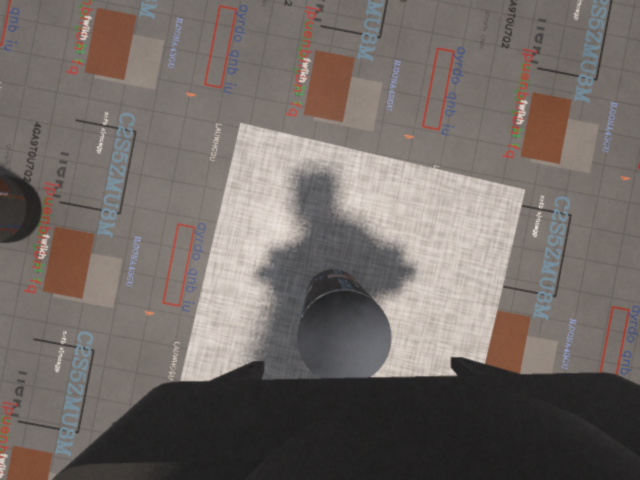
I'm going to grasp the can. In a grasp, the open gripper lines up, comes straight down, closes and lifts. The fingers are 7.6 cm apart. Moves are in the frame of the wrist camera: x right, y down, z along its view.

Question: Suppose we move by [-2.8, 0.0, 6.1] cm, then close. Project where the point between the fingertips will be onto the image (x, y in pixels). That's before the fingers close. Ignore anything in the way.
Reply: [299, 323]

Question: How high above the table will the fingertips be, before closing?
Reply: 12.0 cm

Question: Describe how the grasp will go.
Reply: A finger hits the can on the way in.
